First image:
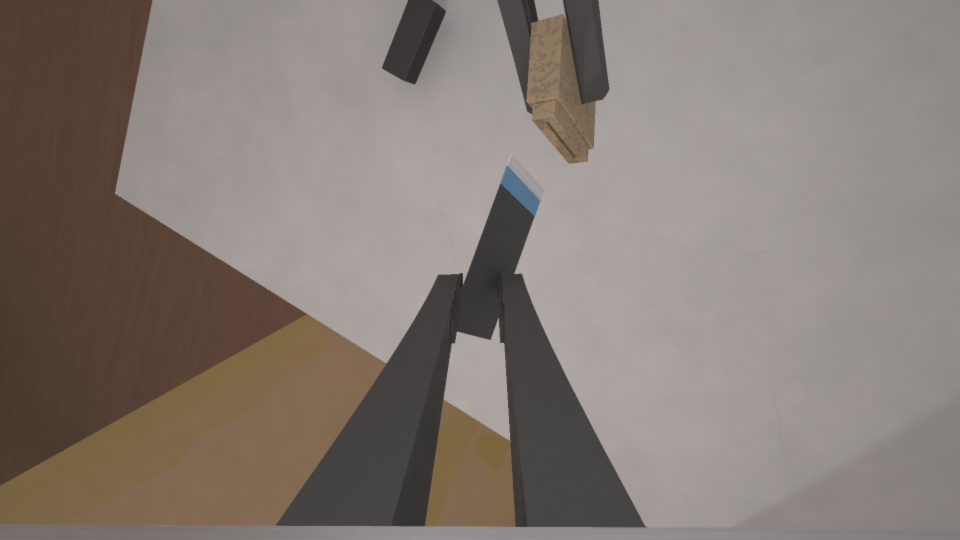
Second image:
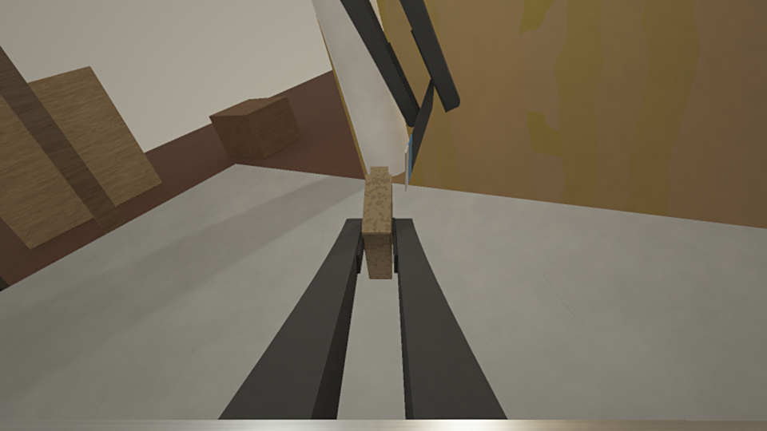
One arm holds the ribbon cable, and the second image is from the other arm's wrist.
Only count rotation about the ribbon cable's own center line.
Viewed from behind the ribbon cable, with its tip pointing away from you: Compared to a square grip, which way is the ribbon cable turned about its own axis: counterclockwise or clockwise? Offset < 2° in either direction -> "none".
Counterclockwise
